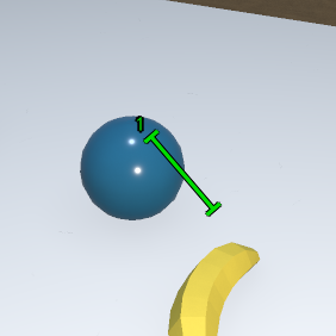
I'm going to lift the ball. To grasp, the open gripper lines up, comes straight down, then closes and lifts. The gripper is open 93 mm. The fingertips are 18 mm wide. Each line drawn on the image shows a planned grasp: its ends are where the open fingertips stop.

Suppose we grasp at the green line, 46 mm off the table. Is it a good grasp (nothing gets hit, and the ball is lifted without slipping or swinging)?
No
